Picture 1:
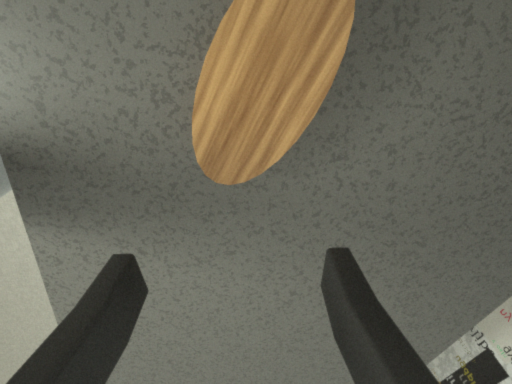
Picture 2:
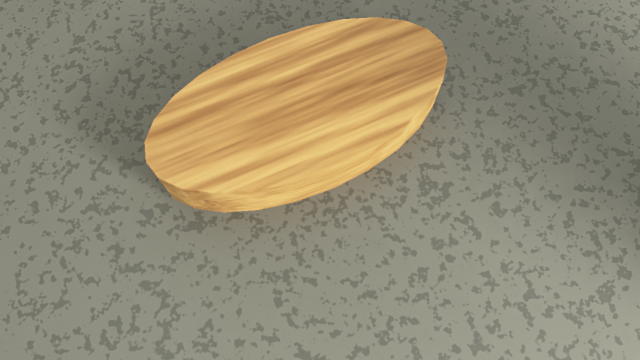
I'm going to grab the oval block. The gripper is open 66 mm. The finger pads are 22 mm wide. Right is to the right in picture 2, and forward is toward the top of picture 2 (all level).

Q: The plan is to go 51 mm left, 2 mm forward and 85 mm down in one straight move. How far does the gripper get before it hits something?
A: All the way
